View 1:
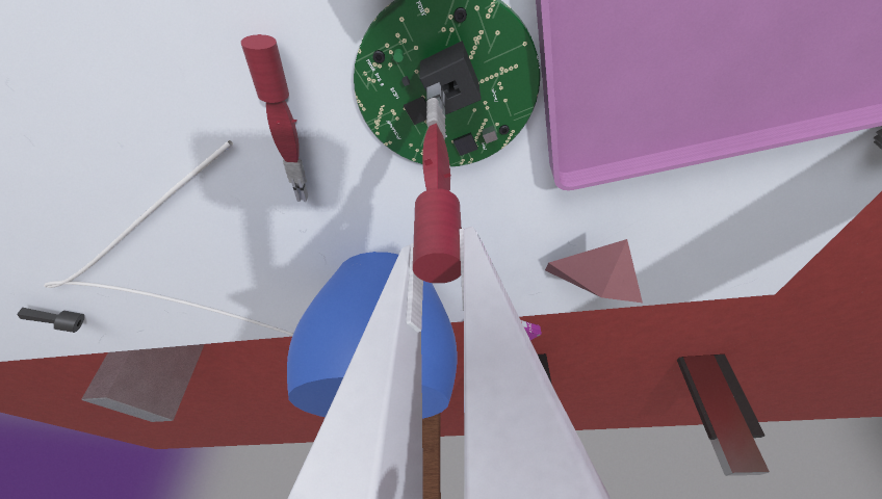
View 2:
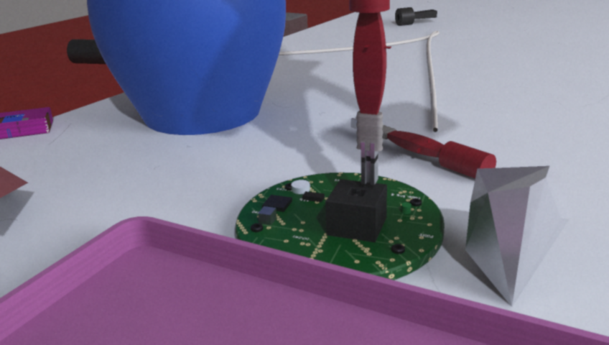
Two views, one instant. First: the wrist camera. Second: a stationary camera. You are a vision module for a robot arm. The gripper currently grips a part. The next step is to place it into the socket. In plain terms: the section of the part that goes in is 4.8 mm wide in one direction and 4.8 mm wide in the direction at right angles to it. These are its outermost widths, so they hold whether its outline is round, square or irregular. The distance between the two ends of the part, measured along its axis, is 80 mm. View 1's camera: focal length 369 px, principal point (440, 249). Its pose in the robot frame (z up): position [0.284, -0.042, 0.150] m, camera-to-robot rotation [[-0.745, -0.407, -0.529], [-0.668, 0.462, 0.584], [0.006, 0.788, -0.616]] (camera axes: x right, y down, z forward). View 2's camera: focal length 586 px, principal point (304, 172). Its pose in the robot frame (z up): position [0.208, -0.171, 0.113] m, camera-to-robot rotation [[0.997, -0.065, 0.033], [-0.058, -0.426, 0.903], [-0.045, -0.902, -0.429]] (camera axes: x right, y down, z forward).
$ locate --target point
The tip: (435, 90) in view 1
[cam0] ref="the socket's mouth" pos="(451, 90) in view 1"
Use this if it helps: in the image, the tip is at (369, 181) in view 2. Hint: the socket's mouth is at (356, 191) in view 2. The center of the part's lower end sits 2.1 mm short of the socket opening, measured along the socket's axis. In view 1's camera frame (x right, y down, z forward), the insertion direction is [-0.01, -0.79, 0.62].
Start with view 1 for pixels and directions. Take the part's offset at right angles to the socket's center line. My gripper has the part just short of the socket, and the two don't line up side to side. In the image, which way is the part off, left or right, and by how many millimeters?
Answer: Left, 5.7 mm

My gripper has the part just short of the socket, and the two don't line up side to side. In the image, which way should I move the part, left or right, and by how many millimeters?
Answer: Right, 5.7 mm

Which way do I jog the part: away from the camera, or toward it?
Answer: away

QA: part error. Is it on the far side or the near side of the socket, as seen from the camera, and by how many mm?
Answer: Near side, 1.2 mm

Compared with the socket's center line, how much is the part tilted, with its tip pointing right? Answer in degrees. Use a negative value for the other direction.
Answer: -1

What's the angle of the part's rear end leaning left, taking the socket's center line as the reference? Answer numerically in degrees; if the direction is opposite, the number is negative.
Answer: -1
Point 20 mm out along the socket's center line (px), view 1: (452, 120)
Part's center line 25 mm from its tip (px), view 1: (436, 130)
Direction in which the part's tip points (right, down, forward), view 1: [-0.02, -0.78, 0.62]
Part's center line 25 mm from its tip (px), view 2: (369, 114)
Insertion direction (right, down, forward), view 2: [0.04, 0.90, 0.43]
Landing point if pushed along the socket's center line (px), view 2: (369, 187)
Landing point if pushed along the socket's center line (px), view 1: (435, 87)

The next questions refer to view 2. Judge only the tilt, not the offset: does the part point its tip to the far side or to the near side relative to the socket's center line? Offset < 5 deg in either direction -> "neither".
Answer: neither
